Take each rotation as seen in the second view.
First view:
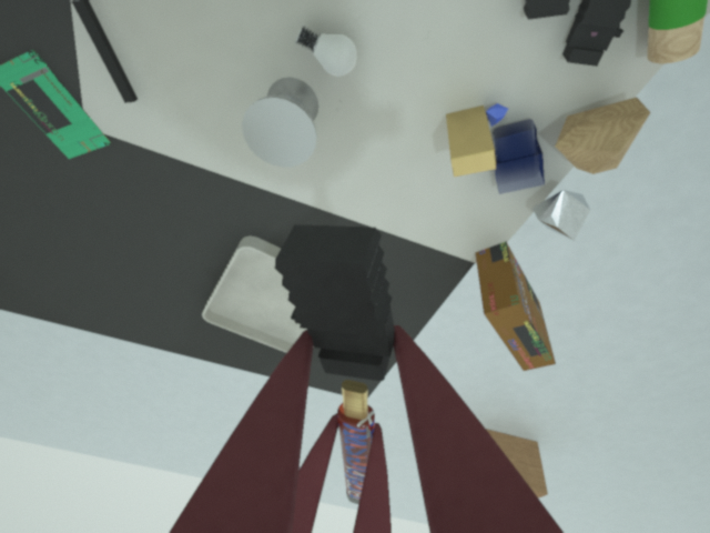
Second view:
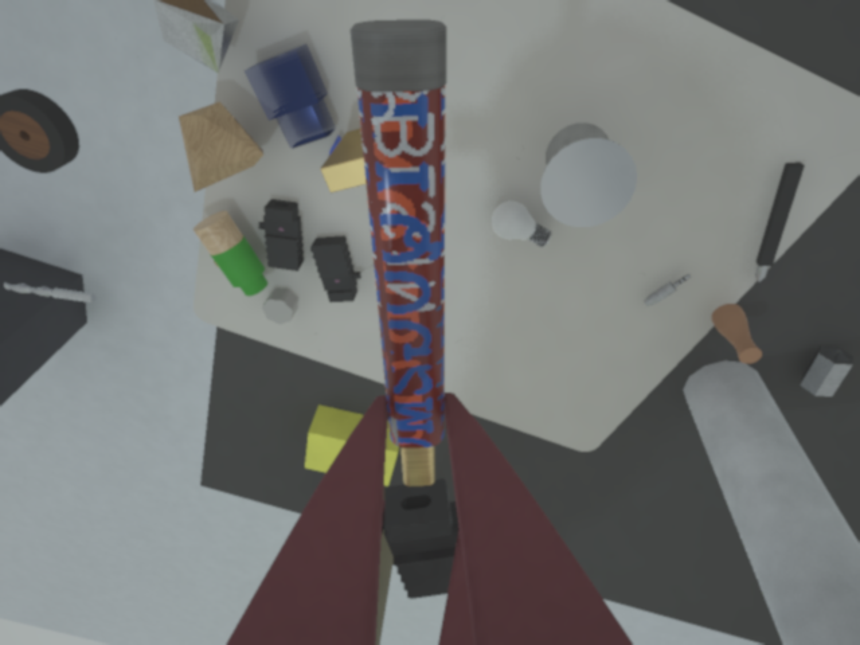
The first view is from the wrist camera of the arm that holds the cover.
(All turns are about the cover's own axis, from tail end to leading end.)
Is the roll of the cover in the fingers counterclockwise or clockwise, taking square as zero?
Counterclockwise
